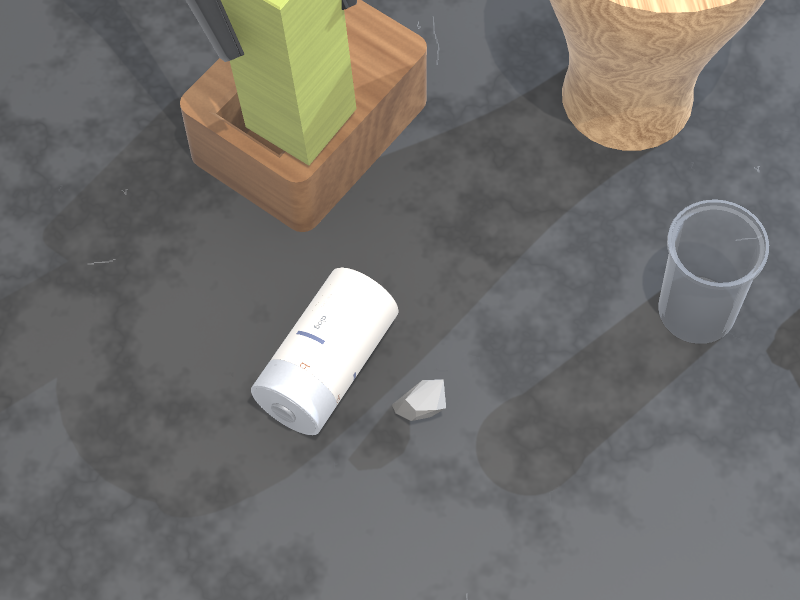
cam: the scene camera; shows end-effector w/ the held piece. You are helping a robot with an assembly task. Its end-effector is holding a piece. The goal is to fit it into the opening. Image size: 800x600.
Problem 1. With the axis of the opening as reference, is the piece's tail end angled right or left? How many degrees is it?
2 degrees left
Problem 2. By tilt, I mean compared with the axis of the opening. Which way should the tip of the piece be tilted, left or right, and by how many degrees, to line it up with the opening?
Left, 2 degrees
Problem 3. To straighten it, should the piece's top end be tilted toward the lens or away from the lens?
Away from the lens, 2 degrees.
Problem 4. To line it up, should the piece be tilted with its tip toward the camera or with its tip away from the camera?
Tilt it 2° with its tip toward the camera.
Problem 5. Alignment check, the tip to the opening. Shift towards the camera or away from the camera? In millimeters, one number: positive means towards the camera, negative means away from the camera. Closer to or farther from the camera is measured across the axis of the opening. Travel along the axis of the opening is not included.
-9.0
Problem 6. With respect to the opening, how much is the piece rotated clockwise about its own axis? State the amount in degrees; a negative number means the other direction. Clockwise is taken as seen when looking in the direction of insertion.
-2
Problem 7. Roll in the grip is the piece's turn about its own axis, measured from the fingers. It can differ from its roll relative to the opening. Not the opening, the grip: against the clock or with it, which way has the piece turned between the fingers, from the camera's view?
against
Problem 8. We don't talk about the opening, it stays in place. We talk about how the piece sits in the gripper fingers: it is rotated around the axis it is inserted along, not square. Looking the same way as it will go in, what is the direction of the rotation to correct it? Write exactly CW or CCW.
CW
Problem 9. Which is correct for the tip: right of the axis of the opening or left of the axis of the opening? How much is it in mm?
8.8 mm right
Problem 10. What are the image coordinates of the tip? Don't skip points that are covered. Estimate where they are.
(301, 118)
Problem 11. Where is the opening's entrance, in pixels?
(273, 104)
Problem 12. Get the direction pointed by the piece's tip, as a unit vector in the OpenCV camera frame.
[0.04, 0.43, 0.90]
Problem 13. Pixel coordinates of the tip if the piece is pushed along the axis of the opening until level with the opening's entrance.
(301, 123)
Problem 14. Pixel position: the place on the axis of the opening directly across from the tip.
(272, 99)
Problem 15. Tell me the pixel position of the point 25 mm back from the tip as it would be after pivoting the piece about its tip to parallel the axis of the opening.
(296, 74)
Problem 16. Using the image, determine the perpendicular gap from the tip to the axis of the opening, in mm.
12.6
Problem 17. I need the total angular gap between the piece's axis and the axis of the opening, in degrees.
3
